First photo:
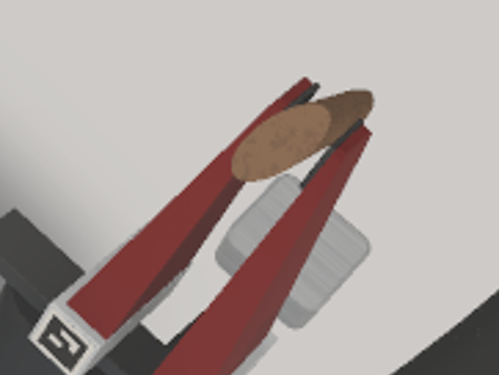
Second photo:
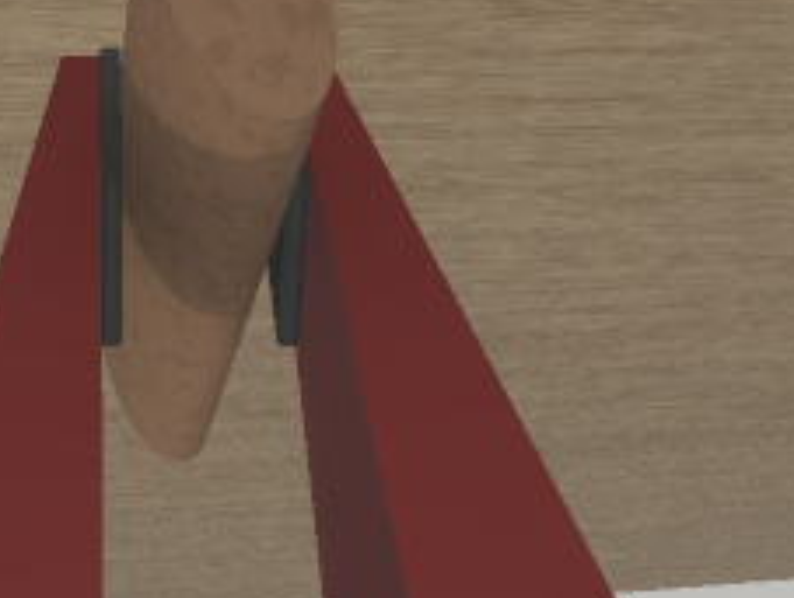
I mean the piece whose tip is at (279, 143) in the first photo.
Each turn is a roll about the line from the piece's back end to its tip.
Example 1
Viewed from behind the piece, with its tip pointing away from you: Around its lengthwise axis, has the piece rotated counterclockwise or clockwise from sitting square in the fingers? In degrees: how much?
15 degrees counterclockwise

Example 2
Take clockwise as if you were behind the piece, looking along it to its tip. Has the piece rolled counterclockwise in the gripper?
yes

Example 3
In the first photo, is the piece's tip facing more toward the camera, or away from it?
toward

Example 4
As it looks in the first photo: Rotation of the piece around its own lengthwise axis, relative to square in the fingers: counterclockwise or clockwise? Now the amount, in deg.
15 degrees clockwise

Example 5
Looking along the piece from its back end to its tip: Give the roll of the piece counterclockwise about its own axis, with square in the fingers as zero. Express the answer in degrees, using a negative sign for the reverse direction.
15
